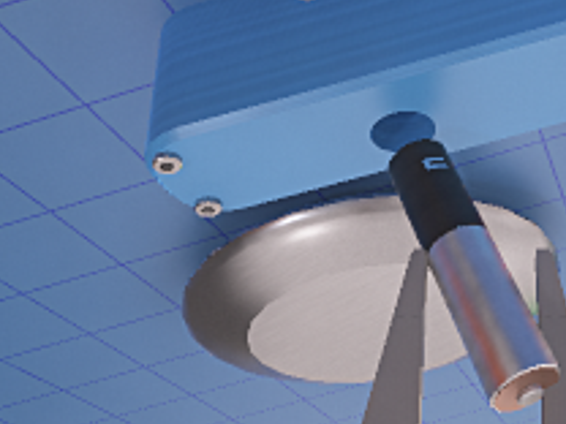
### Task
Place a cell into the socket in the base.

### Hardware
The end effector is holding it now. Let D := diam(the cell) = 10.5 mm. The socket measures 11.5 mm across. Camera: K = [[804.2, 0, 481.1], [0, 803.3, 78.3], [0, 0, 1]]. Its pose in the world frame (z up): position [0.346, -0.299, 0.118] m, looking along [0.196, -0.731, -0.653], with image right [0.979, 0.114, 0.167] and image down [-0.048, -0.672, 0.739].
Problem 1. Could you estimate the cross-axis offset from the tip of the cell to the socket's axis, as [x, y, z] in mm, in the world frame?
[-1.6, 0.0, 0.0]
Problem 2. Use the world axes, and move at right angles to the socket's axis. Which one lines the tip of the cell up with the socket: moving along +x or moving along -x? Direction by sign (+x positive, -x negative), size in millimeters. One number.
-2
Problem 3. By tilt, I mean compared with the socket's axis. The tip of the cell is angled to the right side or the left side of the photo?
It is angled to the left side.
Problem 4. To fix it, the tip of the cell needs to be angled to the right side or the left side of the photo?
It needs to be angled to the right side.
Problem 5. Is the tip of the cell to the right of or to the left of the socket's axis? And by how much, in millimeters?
2 mm right
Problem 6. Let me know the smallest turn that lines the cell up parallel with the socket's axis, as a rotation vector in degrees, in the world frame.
[7, -13, 0]
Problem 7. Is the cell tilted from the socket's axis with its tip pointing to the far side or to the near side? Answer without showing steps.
Far side
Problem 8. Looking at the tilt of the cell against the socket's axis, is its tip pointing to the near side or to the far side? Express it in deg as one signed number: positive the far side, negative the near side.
5
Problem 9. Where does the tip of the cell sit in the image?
(416, 160)
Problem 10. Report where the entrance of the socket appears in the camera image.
(403, 132)
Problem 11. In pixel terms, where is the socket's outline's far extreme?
(406, 151)
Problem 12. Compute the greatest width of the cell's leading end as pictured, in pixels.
59
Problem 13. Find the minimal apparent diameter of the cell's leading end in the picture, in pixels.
38
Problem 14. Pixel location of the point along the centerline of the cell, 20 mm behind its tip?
(460, 251)
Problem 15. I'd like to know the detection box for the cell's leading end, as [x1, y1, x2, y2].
[388, 138, 444, 181]
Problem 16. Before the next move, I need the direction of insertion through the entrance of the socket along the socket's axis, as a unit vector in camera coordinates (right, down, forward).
[-0.17, -0.74, 0.65]
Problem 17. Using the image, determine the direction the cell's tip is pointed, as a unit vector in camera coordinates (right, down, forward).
[-0.39, -0.63, 0.67]
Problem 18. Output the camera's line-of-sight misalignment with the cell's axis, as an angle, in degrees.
50
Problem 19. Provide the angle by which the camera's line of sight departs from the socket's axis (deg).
52
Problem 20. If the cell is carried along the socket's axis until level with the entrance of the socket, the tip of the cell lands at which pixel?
(412, 131)
